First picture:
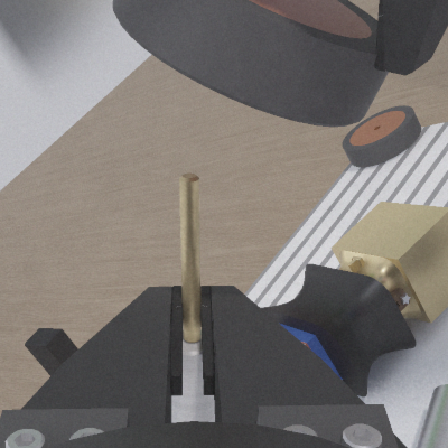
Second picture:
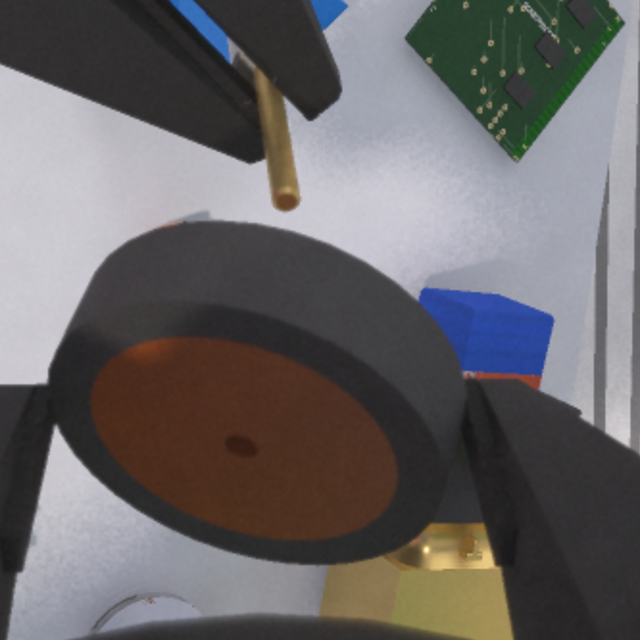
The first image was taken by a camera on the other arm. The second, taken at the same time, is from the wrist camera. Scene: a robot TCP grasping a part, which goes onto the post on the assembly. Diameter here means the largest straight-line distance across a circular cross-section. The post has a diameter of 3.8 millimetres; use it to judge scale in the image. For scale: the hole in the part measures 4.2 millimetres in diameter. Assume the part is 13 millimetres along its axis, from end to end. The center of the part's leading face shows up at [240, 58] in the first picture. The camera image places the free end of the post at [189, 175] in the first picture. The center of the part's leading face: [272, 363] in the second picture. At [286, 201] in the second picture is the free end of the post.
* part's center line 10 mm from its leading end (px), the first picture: [264, 4]
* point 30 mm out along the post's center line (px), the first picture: [185, 1]
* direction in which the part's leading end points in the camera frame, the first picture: [-0.37, 0.75, 0.55]
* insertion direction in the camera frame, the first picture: [0.02, 0.86, 0.52]
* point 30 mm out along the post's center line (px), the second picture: [308, 346]
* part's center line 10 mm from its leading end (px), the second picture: [249, 425]
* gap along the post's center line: 19.4 mm
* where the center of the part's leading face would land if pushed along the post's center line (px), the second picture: [260, 272]
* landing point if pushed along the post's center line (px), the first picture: [239, 163]
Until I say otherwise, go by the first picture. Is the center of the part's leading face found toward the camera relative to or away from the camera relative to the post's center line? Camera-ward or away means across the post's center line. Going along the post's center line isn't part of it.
away
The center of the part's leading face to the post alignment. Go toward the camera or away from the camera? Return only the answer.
toward
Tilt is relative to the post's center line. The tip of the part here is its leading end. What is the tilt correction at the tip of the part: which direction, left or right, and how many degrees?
Right, 23°
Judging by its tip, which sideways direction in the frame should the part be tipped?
Right
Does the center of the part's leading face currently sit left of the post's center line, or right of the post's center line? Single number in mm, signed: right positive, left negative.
9.4
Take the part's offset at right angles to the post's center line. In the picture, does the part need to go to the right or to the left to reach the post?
It needs to go to the left.
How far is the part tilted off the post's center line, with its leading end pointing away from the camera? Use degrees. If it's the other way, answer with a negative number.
5
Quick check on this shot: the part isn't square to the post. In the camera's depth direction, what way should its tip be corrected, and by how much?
Toward the camera, 5°
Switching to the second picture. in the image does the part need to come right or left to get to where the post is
right
